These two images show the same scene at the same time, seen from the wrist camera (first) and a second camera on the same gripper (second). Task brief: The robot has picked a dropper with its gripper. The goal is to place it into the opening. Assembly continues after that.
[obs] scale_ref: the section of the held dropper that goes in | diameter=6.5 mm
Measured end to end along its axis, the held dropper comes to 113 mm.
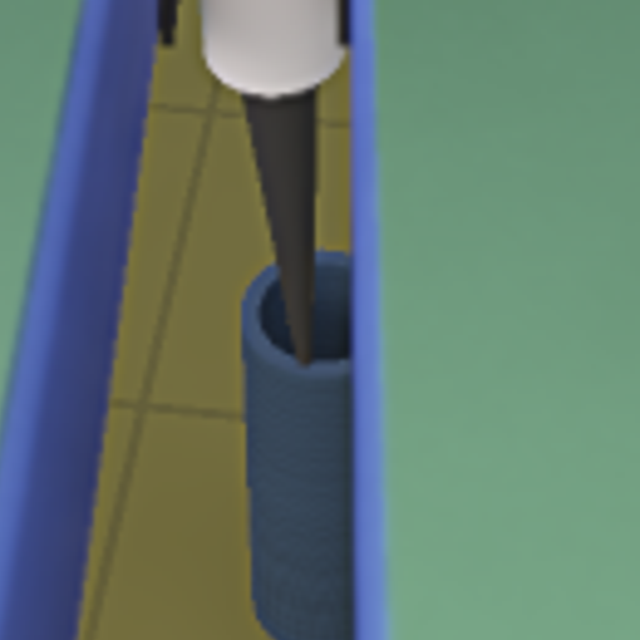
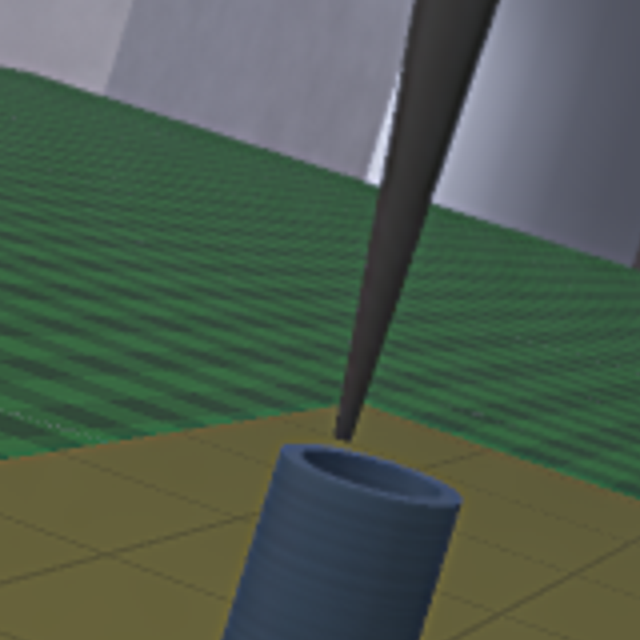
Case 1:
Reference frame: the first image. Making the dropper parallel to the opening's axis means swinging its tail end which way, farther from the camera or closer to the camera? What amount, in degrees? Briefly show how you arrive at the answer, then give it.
If it were straight, the dropper would be seen about 39° from end-on
It's seen about 40° from end-on
Its tail end leans 40 - 39 = 1° farther from the camera, so its bottom points closer to the camera
=> 1° closer
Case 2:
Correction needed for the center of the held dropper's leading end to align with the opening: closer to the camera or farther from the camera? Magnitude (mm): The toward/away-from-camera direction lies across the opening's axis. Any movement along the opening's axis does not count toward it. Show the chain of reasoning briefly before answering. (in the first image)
The first image: bottom at (304, 361), opening at (322, 312)
The second image: bottom at (342, 439), opening at (372, 473)
Let g be the gap along the axis, d the offset away from the first image's camera, and s the offset to the right in the first image
s ≈ -1.6 mm
In the first image it looks -4.1 mm out along the axis: 0.64 g + 0.77 d = -4.1
In the second image it looks 1.8 mm out along the axis: 0.98 g + 0.18 d - 0.03 s = 1.8
Solving: g = 3.3 mm, d = -8.0 mm
=> 8.0 mm farther
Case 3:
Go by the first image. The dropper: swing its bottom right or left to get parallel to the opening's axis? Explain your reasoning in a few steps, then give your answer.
Bottom at (304, 361)
30 mm back along its center line: (281, 110)
If it were straight, that would be at (301, 114)
The difference has a component of 19.3 px left
At about 12.94 px/mm, that's 19.3 / 12.94 = 1.5 mm
Its tail end leans asin(1.5 / 30) = 3° that way, so its bottom points right
=> left
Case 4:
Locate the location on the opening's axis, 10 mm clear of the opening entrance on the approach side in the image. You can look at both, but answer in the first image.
(321, 236)
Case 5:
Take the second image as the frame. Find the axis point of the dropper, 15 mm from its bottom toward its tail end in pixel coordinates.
(394, 237)
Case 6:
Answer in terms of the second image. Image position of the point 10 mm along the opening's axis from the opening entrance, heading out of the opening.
(411, 347)
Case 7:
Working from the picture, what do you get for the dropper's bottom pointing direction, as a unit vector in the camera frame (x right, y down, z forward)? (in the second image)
[-0.25, 0.97, -0.03]
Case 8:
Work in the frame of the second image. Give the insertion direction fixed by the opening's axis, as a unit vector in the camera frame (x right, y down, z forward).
[-0.29, 0.96, -0.01]
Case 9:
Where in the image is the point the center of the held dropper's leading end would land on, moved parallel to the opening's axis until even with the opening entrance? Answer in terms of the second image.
(328, 482)
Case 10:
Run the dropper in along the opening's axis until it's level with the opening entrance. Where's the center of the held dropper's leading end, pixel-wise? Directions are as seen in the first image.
(305, 385)
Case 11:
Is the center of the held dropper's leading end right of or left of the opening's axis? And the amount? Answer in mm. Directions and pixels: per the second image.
2.9 mm left
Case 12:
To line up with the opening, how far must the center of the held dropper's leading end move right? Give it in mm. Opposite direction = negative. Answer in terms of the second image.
2.9
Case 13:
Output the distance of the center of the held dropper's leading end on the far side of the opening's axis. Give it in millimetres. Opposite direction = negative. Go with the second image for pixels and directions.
-7.7
